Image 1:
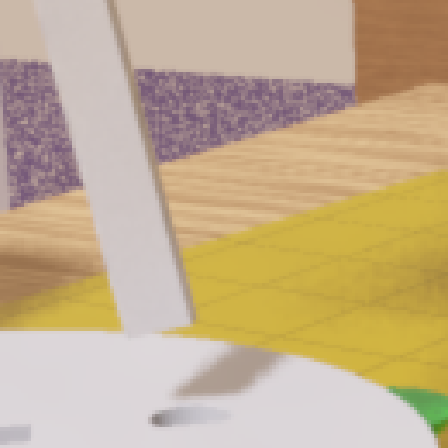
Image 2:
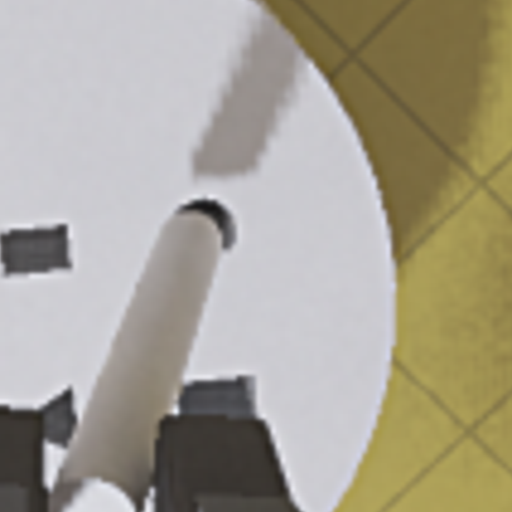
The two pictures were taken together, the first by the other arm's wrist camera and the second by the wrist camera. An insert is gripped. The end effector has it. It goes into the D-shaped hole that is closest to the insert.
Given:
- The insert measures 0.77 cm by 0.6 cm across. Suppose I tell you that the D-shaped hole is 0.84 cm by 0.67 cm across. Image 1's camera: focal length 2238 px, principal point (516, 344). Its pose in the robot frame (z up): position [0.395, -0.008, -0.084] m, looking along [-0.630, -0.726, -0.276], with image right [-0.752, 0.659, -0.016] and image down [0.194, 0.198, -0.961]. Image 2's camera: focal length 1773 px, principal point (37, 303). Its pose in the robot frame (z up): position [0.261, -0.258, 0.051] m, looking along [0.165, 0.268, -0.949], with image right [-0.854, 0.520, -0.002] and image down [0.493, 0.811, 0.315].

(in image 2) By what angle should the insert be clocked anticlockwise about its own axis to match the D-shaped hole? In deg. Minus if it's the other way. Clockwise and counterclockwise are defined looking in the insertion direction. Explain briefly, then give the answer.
Across its tip, its midline runs from (156, 239) to (222, 246)
Matched to the D-shaped hole, that would run from (156, 245) to (222, 241)
So it's rolled about 9° clockwise
So: 9
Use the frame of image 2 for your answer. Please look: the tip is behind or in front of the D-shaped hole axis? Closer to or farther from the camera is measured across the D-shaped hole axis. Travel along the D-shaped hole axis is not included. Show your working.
Image 2: tip at (189, 243), D-shaped hole at (202, 232)
Image 1: tip at (161, 325), D-shaped hole at (190, 416)
Let g be the gap along the axis, d the offset away from image 2's camera, and s the offset to the right in image 2
s ≈ -1.8 mm
In image 2 it looks 0.7 mm out along the axis: 0.29 g + 0.96 d + 0.01 s = 0.7
In image 1 it looks 9.6 mm out along the axis: 0.95 g - 0.29 d + 0.09 s = 9.6
Solving: g = 9.6 mm, d = -2.2 mm
So: In front
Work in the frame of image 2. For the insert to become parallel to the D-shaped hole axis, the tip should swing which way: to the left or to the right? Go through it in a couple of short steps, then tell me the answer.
Tip at (189, 243)
50 mm back along its center line: (127, 415)
If it were straight, that would be at (234, 404)
The difference has a component of 105.9 px to the left
At about 11.26 px/mm, that's 105.9 / 11.26 = 9.4 mm
Its rear end leans asin(9.4 / 50) = 11° that way, so its tip points to the right
So: Left
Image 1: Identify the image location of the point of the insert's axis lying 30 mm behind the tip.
(85, 43)
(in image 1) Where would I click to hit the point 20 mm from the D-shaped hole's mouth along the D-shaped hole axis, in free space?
(178, 228)
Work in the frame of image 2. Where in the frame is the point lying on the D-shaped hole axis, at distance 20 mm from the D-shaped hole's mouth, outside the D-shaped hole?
(218, 283)
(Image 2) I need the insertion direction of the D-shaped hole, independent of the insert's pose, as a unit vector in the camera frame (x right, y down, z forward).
[0.00, -0.31, 0.95]
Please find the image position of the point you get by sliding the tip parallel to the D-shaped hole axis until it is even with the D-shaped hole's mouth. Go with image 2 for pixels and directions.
(183, 220)
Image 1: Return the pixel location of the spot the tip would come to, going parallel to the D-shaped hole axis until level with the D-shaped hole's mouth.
(166, 413)
